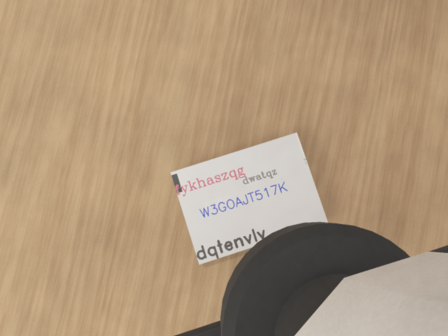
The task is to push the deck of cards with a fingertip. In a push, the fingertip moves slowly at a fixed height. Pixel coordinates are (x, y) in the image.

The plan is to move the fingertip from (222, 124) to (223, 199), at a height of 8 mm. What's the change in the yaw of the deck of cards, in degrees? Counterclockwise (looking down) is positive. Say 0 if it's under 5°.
18
